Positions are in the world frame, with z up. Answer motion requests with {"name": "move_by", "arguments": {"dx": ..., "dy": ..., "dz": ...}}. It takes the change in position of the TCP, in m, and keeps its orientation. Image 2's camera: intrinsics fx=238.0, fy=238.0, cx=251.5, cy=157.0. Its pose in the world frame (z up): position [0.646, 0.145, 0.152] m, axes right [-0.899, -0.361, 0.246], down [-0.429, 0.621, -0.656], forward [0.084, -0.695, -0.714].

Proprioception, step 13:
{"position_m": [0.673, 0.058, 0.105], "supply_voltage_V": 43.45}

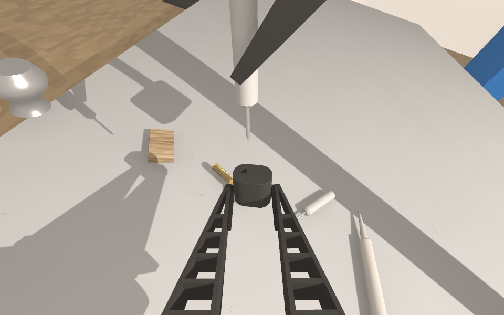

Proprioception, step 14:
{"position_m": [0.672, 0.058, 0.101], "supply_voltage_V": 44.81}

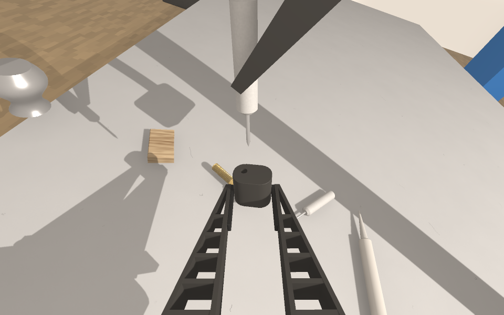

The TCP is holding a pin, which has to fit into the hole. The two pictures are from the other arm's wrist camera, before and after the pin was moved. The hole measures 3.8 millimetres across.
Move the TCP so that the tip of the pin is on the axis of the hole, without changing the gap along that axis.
{"name": "move_by", "arguments": {"dx": 0.002, "dy": 0.003, "dz": -0.001}}
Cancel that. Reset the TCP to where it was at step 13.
{"name": "move_by", "arguments": {"dx": 0.001, "dy": 0.000, "dz": 0.004}}
